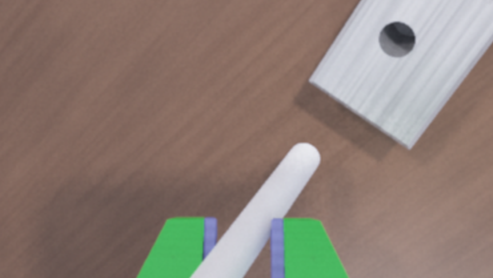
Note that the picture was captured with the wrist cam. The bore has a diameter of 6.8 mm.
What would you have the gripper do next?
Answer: Tilt the held dowel's tail end 3° toward the top of the picture, pivoting on its tip. Shift the held dowel 16.0 mm right and 24.0 mm toward the top of the picture. Then guide it straight in.
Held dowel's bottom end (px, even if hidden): [305, 156]
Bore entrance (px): [397, 39]
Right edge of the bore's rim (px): [415, 40]
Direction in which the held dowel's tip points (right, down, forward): [0.34, -0.36, 0.87]
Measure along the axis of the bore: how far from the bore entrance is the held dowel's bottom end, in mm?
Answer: Hard to tell from nearly end-on: about 0 to 13 mm. A look from the side would help.
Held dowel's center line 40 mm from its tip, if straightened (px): [238, 250]
